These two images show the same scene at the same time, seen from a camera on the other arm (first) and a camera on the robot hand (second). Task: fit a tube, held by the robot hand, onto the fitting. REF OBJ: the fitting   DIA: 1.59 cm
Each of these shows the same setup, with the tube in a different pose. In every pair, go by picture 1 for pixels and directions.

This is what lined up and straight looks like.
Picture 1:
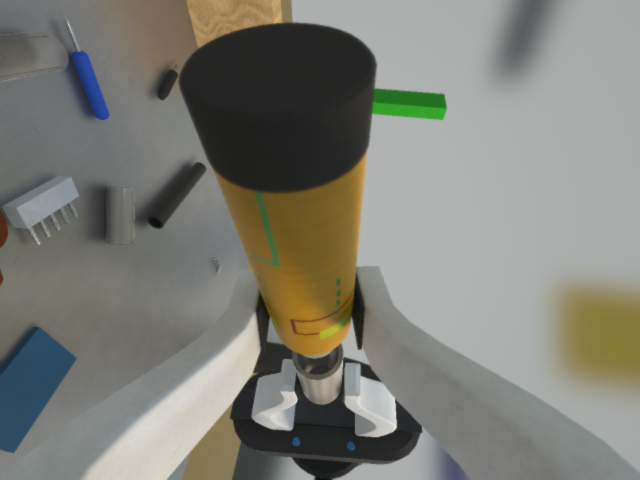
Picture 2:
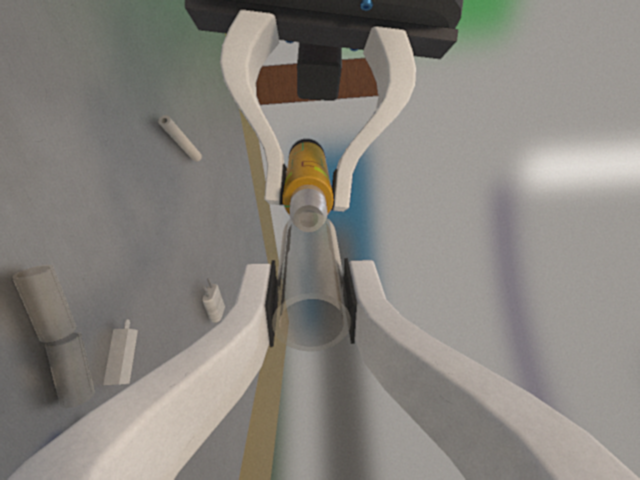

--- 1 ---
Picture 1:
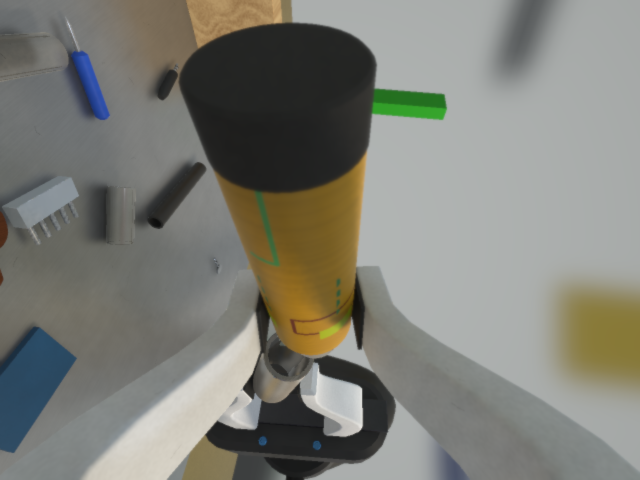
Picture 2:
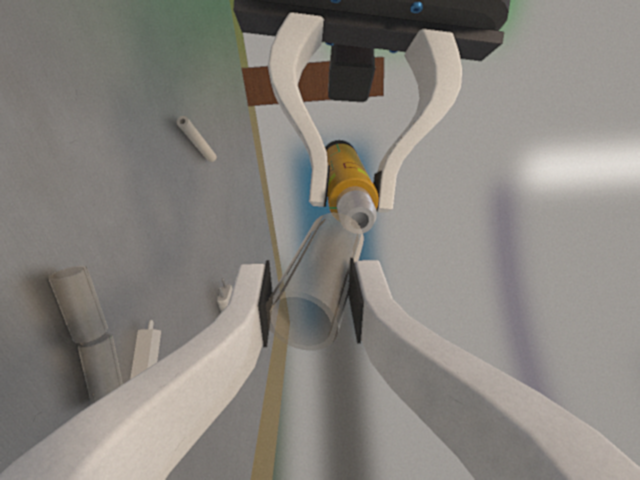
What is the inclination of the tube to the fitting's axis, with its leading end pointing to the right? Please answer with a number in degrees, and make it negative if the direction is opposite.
16
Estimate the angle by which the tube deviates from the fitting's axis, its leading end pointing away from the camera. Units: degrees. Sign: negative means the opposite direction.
-6
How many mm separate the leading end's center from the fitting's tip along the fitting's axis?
14.7 mm
